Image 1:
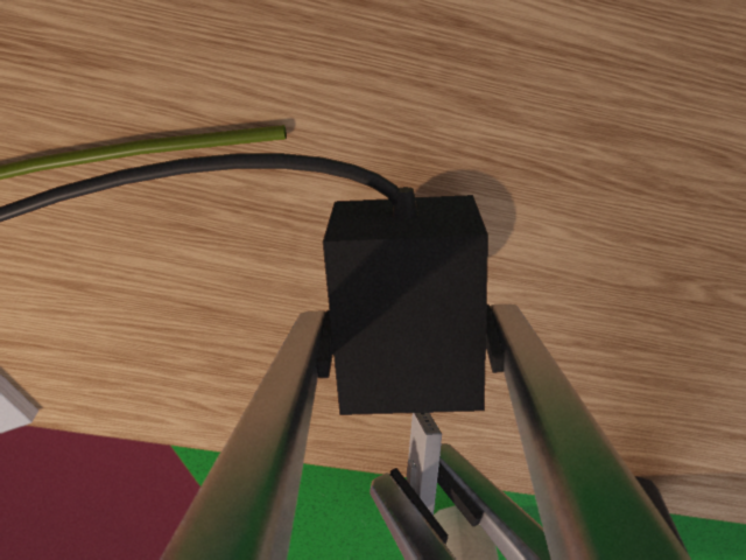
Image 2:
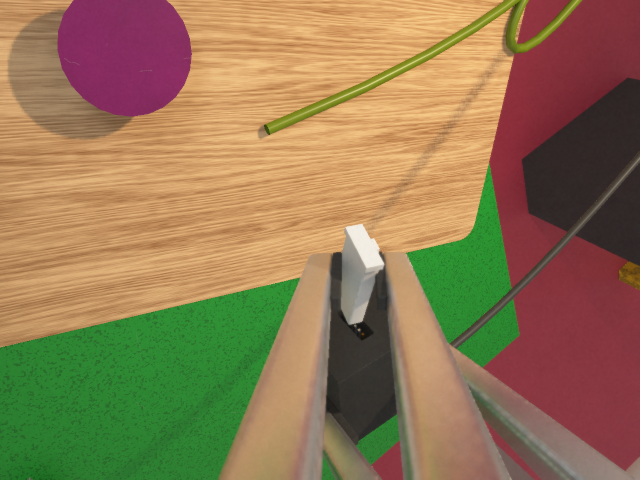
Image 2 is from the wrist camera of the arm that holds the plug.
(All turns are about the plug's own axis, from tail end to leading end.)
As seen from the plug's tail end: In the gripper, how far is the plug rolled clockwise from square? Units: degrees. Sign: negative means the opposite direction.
-22

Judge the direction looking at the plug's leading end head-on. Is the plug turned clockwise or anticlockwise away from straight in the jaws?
clockwise

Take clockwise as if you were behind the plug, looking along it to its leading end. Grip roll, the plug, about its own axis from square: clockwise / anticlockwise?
anticlockwise

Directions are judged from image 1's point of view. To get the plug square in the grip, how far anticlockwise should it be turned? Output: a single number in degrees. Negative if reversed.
22
